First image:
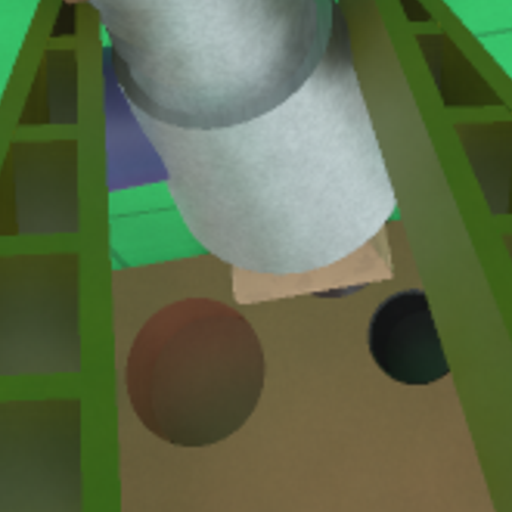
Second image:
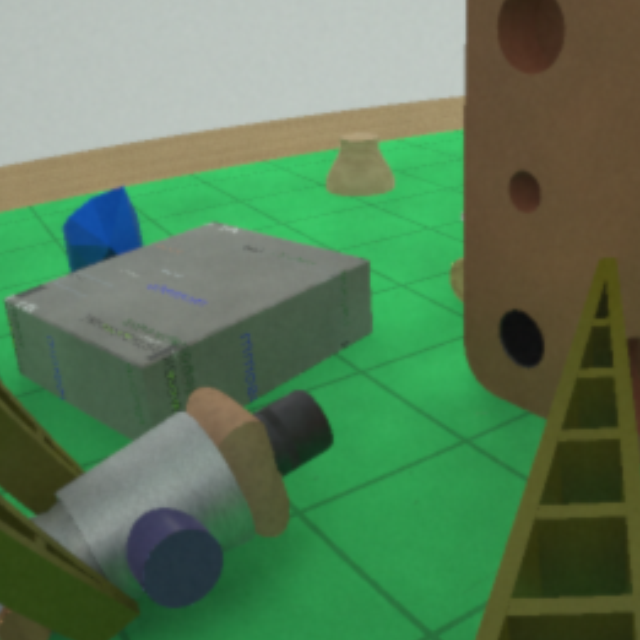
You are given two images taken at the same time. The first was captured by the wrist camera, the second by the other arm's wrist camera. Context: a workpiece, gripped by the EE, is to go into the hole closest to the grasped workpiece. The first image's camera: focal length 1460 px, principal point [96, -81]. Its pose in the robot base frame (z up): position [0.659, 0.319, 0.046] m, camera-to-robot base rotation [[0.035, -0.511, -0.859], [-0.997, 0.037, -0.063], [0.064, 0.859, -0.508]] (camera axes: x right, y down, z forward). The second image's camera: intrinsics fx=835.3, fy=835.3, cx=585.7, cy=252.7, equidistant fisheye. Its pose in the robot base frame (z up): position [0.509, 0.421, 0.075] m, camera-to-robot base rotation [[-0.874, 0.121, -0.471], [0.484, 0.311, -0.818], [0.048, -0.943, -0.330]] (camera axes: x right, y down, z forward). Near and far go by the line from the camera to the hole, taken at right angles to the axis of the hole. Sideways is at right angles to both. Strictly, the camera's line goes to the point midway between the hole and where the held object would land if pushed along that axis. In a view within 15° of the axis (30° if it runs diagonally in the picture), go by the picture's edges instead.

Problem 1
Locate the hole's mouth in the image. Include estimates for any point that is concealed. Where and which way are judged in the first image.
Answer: [414, 336]

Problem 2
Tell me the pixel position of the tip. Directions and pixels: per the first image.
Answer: [333, 249]

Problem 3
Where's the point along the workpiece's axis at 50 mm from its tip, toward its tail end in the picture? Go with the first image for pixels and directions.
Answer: [221, 33]

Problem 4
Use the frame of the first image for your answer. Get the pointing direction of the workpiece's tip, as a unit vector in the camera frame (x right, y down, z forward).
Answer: [0.34, 0.59, 0.74]

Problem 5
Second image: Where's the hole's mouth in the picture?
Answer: [521, 339]

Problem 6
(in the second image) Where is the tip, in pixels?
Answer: [314, 418]

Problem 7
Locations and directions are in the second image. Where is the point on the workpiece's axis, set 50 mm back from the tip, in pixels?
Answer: [91, 547]

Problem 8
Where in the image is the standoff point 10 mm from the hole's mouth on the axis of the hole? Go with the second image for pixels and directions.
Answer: [492, 352]

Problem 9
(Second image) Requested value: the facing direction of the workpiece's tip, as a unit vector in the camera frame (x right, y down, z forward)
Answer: [0.64, -0.37, 0.68]

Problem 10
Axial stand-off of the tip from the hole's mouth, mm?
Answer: 59.6 mm

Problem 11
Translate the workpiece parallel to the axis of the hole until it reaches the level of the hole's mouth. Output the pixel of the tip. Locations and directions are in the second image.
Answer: [520, 328]

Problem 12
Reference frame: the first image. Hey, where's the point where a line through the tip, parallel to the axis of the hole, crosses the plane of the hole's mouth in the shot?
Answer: [418, 353]

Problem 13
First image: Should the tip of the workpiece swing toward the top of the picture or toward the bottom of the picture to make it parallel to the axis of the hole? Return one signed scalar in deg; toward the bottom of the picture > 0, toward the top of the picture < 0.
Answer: -8.8

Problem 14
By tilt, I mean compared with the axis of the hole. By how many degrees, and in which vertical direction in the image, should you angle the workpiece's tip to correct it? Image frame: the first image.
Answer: 8.8° up

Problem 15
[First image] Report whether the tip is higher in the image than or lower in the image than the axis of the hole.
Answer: Lower
